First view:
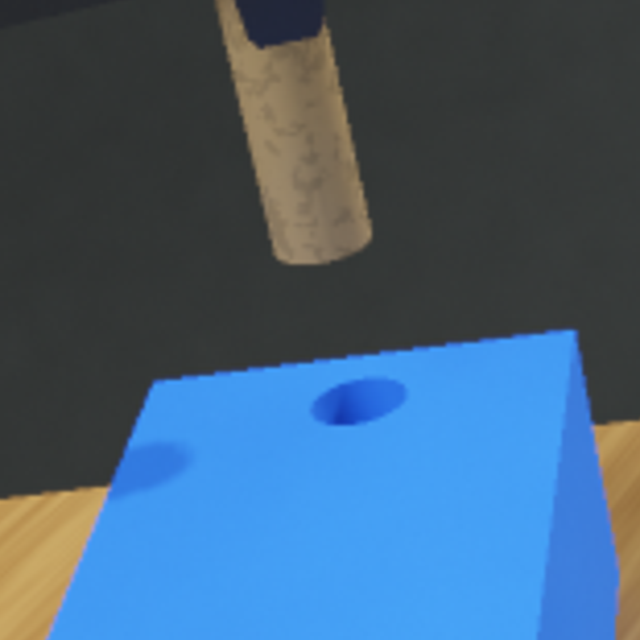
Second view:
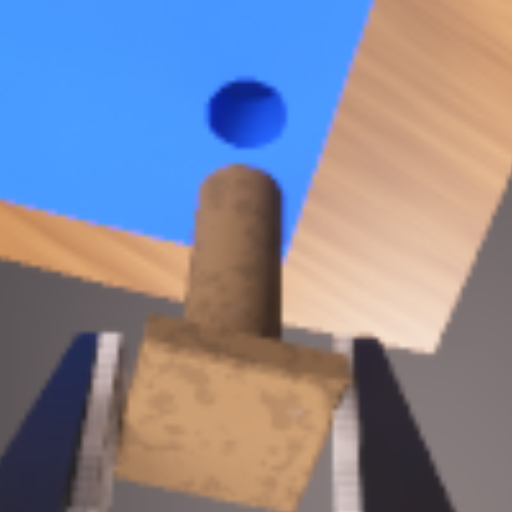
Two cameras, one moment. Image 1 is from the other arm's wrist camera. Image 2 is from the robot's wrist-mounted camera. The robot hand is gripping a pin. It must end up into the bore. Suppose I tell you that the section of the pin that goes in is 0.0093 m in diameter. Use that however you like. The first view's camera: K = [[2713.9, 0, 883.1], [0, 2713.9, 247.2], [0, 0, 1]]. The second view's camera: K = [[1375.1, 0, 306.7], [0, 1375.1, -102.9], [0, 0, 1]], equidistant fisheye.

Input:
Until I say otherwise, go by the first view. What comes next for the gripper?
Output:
It's lined up and straight, so slide it straight in.
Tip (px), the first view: x=323, y=242
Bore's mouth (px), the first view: x=359, y=401
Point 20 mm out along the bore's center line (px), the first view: x=318, y=218
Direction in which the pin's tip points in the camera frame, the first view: [0.11, 0.90, 0.43]
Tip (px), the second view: x=240, y=199
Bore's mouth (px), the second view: x=246, y=114
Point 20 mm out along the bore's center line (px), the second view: x=239, y=213
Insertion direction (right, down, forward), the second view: [0.00, -0.39, 0.92]
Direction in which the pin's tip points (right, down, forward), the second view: [0.00, -0.39, 0.92]
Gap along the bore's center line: 17.4 mm
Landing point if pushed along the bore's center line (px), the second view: x=246, y=114
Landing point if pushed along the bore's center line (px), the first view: x=358, y=401
